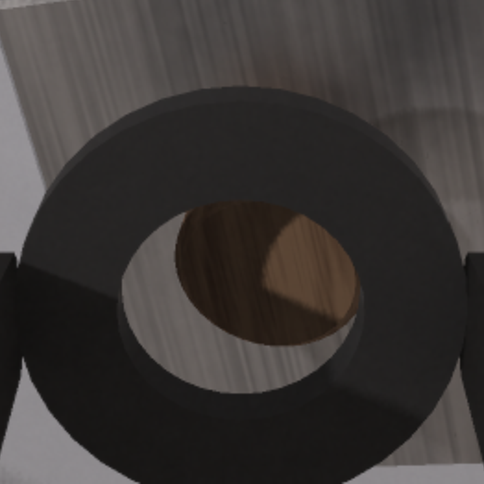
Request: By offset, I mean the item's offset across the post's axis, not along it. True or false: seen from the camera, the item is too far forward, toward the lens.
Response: True
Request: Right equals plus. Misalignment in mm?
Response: -2.8 mm
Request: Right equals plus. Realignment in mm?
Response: 2.8 mm
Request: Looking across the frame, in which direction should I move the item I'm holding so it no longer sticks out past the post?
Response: To the right.
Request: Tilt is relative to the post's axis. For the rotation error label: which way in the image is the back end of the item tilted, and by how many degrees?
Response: Right, 8°
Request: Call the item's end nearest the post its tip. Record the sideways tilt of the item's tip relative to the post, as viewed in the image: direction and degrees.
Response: Left, 8°
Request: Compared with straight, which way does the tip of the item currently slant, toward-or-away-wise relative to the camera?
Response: Away from the camera
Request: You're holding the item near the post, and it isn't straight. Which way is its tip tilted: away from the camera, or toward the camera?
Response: away
